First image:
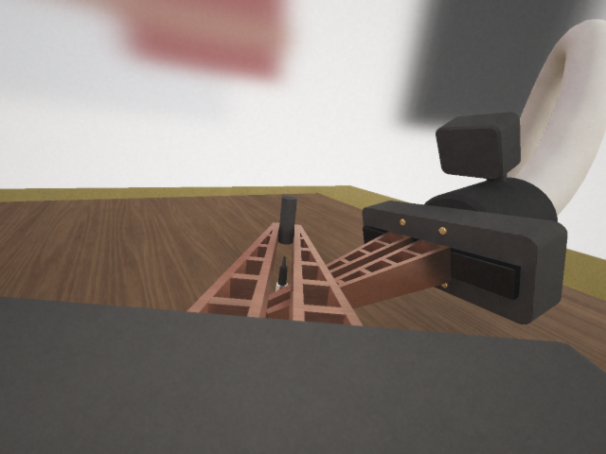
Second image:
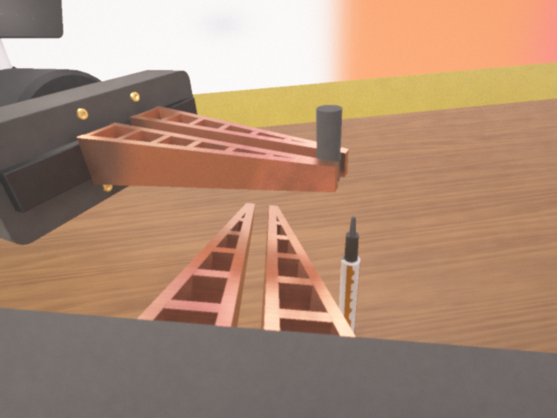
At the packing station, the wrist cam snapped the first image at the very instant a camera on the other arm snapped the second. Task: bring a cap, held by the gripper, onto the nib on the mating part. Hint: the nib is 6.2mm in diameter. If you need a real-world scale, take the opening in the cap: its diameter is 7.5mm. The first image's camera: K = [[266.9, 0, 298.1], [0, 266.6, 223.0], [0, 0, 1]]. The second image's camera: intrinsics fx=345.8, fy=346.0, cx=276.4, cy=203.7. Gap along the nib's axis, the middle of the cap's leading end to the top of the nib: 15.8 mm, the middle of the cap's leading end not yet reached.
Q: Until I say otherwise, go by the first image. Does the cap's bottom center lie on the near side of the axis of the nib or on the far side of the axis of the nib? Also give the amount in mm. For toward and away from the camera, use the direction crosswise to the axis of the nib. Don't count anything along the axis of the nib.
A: 11.8 mm to the near side
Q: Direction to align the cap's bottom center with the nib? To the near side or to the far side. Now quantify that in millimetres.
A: 11.8 mm to the far side
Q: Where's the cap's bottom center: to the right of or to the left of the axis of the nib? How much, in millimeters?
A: 0.5 mm left
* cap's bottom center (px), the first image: (285, 241)
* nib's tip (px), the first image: (284, 256)
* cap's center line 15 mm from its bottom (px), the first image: (287, 220)
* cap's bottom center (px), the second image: (327, 179)
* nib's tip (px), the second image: (353, 217)
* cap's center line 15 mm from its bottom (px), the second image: (328, 145)
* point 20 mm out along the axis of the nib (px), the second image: (356, 175)
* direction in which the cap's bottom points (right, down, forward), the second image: [0.06, 0.86, 0.51]
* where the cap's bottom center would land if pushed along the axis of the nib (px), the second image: (327, 212)
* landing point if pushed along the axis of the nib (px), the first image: (283, 263)
